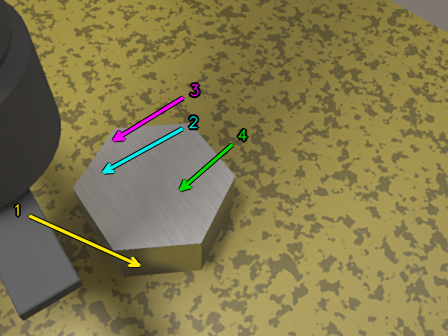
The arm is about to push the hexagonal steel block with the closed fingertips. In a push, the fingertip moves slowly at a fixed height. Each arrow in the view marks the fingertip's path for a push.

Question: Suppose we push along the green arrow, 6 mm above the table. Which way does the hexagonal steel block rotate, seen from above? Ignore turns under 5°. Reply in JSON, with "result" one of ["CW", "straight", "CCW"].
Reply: {"result": "straight"}
